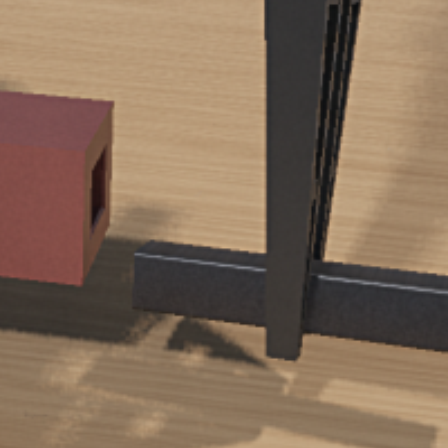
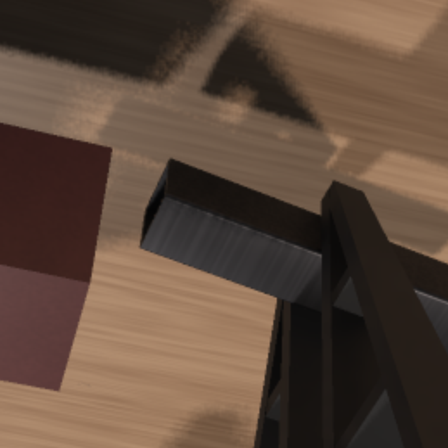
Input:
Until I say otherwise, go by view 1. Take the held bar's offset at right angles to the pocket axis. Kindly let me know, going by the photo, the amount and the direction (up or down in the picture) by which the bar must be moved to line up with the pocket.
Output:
Up, 13 mm

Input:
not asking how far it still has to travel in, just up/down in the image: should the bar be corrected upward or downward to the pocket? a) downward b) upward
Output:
b

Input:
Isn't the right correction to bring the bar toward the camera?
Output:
Yes

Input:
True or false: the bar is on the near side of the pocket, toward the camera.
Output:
False

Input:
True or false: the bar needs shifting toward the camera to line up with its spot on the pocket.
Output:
True

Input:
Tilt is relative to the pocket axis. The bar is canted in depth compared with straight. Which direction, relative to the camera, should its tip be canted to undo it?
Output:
Toward the camera

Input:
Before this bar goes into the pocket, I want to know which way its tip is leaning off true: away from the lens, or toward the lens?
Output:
Away from the lens
